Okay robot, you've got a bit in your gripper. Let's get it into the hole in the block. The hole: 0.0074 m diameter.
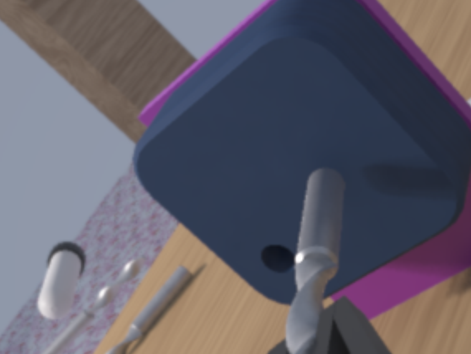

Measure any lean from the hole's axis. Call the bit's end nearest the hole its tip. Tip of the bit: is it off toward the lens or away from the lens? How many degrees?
Away from the lens, 12.4°
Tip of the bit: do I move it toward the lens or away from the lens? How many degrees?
Toward the lens, 12.4°
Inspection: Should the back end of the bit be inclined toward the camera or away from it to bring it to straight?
The back end should be inclined 12.4° away from the camera.
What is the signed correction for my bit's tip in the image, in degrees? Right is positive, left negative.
6.3°
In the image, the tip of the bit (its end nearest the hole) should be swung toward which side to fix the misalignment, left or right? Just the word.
right
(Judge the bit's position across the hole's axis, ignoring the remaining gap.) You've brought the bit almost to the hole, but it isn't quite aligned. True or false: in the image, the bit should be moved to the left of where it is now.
True
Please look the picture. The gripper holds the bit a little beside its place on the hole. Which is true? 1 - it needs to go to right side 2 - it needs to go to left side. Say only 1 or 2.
2
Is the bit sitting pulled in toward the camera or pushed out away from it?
Pulled in toward the camera, 24.1 mm.
